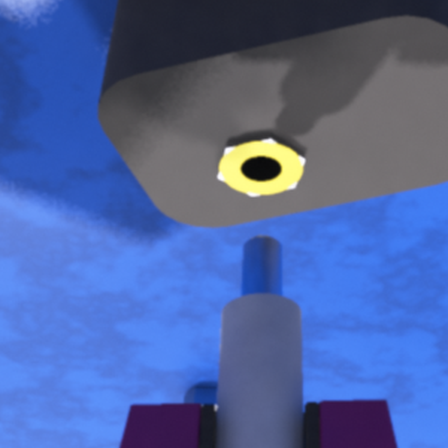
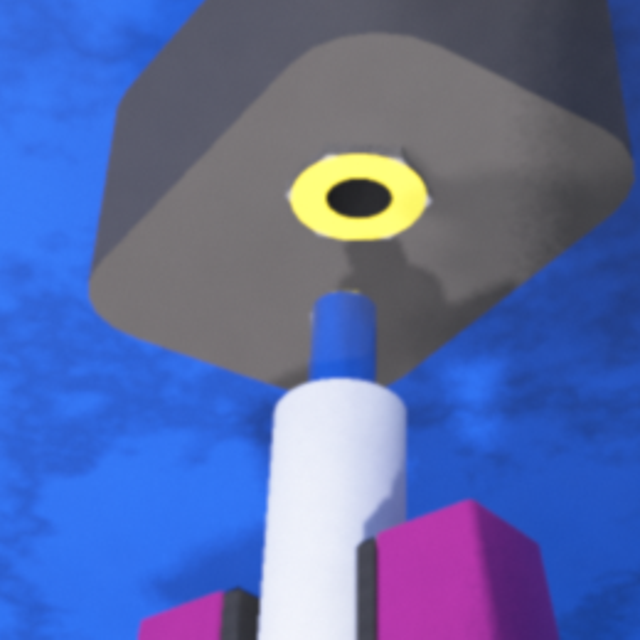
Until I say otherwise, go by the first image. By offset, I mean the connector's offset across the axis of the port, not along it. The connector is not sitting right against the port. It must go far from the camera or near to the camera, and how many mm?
Near to the camera, by 1 mm.

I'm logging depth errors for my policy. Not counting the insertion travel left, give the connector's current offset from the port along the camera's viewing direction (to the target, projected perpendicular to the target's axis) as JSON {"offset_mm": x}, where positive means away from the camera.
{"offset_mm": 1}

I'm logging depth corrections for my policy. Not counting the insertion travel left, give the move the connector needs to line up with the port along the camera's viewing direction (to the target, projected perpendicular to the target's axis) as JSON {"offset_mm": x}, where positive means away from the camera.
{"offset_mm": -1}
